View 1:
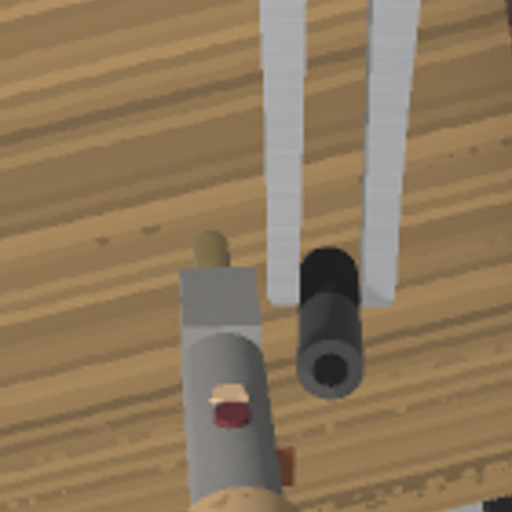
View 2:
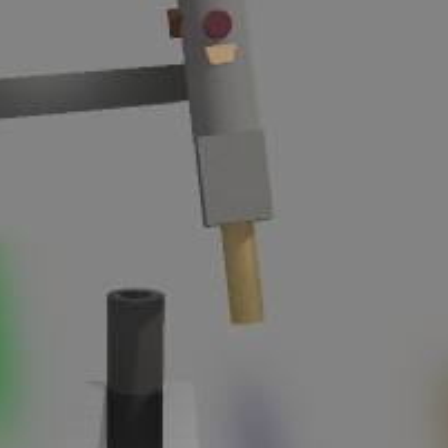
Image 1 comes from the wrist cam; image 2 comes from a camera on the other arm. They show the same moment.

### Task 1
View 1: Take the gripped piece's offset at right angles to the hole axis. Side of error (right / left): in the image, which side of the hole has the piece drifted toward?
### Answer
Left
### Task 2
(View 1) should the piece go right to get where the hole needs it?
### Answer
yes
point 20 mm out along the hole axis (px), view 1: [332, 466]
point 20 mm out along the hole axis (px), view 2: [136, 140]
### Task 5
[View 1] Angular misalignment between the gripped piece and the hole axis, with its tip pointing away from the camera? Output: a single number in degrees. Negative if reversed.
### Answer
-10
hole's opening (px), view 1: [330, 370]
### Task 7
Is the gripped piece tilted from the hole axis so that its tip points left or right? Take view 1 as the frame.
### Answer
left
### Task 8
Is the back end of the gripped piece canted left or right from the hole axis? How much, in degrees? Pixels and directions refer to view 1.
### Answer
right, 7 degrees
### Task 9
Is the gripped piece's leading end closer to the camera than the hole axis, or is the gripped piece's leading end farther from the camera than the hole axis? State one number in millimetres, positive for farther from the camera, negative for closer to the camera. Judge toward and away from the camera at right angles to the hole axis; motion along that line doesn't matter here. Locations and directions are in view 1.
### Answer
-14
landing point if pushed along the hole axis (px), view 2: [248, 326]
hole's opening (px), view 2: [135, 294]
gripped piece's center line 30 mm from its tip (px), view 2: [218, 58]
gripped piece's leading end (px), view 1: [210, 244]
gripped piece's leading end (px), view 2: [248, 322]
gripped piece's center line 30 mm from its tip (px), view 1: [229, 430]
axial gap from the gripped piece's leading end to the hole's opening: 1 mm
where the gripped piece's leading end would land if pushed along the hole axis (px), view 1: [210, 242]
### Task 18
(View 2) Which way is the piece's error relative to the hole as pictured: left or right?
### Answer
Right
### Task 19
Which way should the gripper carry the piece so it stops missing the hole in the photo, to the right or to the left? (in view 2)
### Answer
It should carry it to the left.
